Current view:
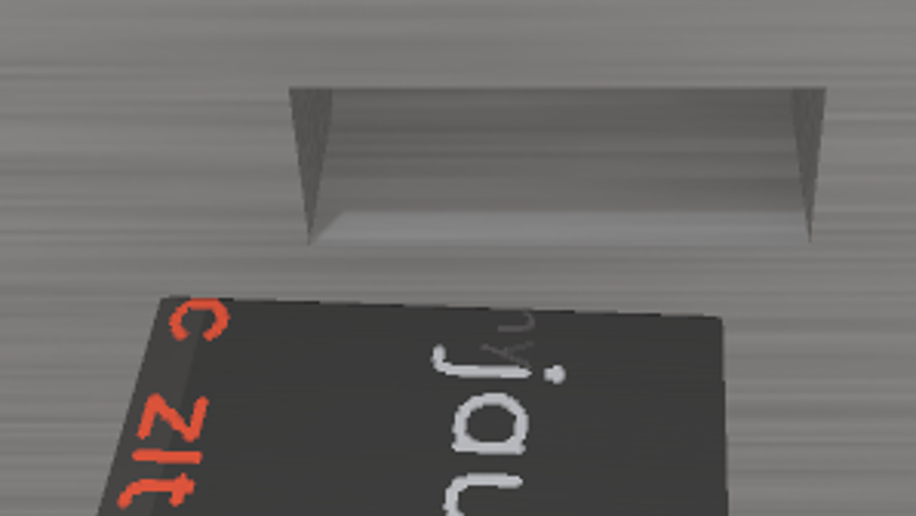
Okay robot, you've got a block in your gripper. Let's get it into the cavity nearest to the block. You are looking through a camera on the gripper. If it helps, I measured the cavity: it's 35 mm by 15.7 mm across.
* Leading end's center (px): [446, 372]
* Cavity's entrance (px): [558, 170]
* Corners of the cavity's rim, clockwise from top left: [288, 88], [826, 88], [809, 246], [309, 246]
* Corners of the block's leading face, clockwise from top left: [173, 296], [713, 315], [705, 445], [199, 425]
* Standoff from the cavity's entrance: 14.0 mm
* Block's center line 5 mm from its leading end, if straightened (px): [440, 448]
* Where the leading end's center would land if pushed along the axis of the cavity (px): [460, 190]

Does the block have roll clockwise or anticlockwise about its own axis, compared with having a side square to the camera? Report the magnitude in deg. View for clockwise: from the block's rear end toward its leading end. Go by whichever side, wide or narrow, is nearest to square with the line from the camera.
7° anticlockwise

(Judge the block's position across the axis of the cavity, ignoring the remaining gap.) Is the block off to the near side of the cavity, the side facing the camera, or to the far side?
far

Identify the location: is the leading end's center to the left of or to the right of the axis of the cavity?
Left

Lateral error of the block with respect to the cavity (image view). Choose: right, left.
Left

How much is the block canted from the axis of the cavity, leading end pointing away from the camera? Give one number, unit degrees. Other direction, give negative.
0

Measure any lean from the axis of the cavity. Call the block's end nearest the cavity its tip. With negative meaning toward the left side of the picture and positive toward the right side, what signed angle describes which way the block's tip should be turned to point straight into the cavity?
-2°

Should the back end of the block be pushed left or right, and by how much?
Right, 2°

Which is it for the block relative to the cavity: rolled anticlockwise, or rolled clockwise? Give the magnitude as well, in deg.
0°
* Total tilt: 2°
